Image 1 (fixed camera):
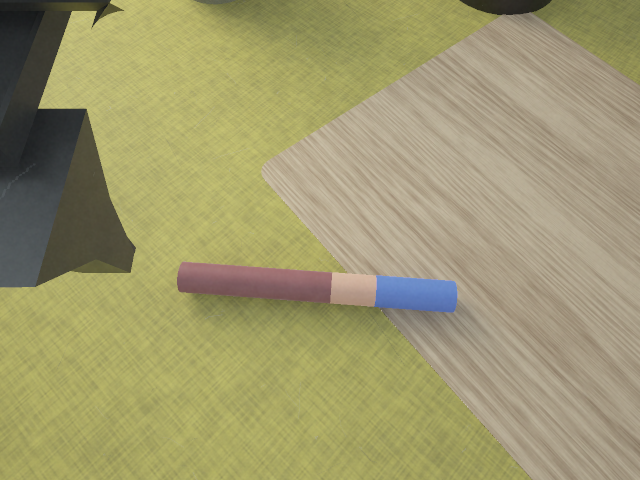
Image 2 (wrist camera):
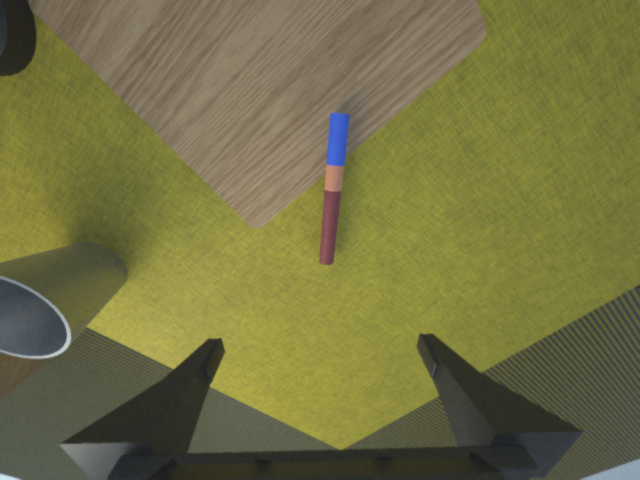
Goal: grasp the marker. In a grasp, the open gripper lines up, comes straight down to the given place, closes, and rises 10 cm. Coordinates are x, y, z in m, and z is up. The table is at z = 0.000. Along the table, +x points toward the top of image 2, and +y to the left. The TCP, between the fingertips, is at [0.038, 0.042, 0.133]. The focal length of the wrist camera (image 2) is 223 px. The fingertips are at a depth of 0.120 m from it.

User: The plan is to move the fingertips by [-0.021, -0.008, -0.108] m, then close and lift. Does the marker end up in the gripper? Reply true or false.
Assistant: false

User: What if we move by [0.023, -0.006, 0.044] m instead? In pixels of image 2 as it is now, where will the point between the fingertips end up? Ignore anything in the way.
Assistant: [341, 406]

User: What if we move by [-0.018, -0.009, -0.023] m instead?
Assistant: [334, 333]

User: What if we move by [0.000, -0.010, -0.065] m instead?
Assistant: [332, 274]

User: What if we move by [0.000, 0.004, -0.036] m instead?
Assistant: [314, 298]
